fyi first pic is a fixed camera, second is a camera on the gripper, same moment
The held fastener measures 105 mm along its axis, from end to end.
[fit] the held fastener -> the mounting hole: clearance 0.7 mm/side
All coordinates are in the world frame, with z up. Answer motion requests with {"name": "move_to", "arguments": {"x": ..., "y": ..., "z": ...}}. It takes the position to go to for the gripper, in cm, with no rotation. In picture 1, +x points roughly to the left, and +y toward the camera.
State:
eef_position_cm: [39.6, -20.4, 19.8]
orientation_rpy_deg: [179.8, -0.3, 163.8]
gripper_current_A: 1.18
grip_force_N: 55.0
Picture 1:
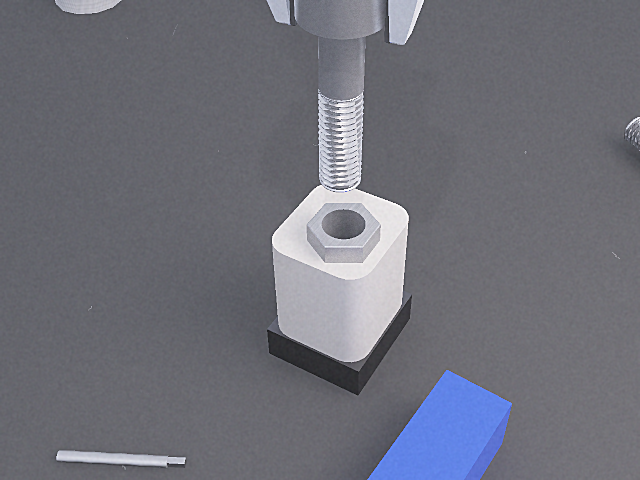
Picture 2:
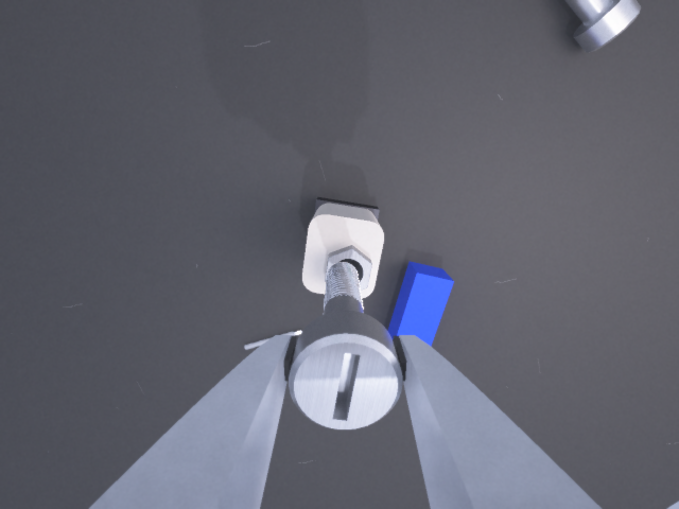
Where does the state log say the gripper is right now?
[39.6, -20.4, 19.8]
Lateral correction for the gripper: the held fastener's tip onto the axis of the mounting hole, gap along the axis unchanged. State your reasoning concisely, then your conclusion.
Now at [39.6, -20.4, 19.8]
Move by [-0.2, 0.7, 0.0]
x: 39.6 - 0.2 = 39.4
y: -20.4 + 0.7 = -19.7
z: 19.8 + 0.0 = 19.8
=> {"name": "move_to", "arguments": {"x": 39.4, "y": -19.7, "z": 19.8}}
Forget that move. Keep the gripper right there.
{"name": "move_to", "arguments": {"x": 39.6, "y": -20.4, "z": 19.8}}
